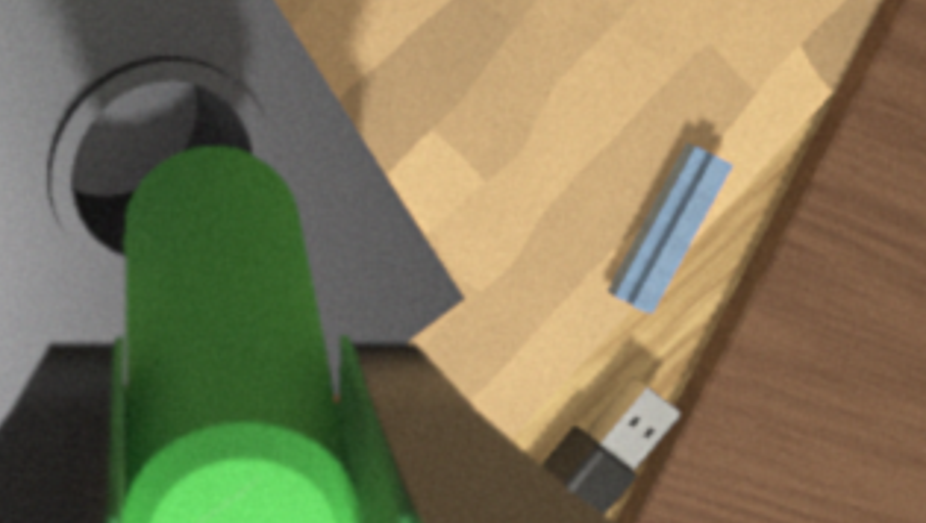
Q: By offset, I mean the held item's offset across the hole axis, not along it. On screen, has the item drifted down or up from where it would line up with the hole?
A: Up
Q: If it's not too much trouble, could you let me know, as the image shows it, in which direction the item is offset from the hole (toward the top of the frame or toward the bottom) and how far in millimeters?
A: Toward the top of the frame, 1.3 mm
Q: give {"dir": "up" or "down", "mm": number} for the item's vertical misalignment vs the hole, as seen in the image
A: {"dir": "up", "mm": 1.3}
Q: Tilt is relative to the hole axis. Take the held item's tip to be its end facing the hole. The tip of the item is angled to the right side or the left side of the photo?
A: It is angled to the right side.
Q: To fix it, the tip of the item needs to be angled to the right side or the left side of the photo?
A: It needs to be angled to the left side.
